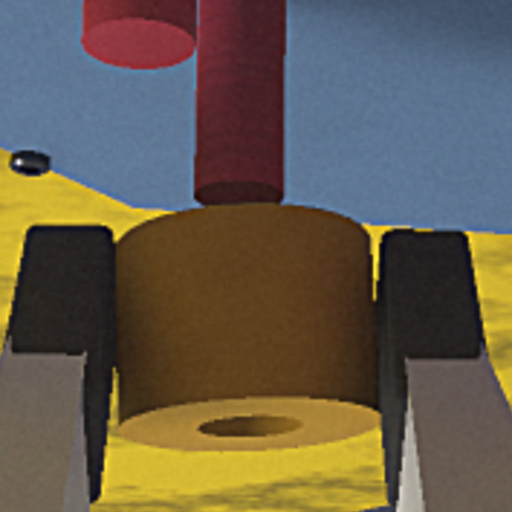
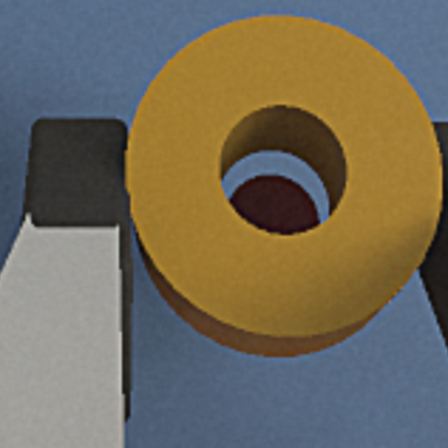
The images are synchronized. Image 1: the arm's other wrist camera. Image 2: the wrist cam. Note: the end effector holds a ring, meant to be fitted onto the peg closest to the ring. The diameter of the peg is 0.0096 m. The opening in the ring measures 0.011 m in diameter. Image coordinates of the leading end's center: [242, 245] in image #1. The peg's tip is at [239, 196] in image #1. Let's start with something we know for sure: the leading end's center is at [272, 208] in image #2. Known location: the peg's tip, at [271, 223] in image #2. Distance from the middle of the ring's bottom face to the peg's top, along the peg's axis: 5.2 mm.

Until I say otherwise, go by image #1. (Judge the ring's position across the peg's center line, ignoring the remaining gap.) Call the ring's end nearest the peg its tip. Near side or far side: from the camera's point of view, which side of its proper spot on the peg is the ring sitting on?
Far side
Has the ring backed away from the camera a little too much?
Yes
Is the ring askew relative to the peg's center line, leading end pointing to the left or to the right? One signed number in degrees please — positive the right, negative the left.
-3.2
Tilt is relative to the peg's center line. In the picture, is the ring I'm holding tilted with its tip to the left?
Yes
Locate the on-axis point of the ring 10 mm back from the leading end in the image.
[246, 336]
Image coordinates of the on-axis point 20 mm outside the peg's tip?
[236, 380]
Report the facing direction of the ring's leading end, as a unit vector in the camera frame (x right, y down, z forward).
[-0.04, -0.97, 0.23]
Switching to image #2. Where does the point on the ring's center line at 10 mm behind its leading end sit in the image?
[277, 189]
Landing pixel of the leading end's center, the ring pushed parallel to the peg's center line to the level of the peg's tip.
[267, 216]
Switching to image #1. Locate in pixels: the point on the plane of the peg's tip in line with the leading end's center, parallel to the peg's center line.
[243, 198]
